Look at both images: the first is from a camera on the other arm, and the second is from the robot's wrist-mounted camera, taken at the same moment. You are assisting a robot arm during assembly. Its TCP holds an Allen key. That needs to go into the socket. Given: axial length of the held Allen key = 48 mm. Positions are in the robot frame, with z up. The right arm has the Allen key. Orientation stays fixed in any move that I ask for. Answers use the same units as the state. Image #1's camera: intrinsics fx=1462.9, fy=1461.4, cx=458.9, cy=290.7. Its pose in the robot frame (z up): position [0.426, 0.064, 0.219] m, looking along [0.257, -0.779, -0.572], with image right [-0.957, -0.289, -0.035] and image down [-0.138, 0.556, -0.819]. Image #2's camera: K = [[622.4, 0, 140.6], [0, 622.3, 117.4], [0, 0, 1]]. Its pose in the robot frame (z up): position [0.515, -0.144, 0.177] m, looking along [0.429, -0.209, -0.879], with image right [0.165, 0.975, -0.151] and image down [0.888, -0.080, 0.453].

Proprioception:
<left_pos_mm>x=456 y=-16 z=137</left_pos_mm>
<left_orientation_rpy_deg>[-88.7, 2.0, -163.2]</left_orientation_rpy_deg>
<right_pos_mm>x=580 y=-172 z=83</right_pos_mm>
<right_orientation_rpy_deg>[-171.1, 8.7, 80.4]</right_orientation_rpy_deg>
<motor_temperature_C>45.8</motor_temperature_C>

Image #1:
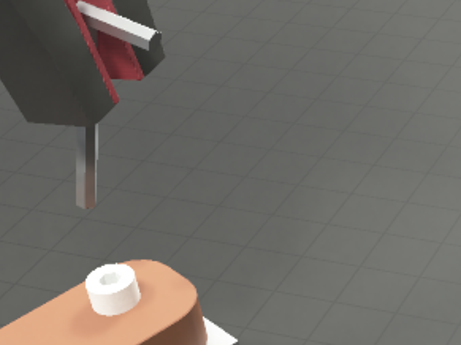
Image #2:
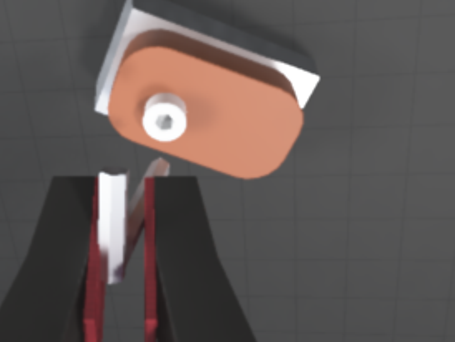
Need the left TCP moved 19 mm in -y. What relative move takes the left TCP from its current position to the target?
x=0 y=-19 z=0
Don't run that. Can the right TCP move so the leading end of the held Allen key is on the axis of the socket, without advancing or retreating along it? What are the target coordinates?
x=580 y=-172 z=83
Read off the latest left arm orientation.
[-88.7, 2.0, -163.2]
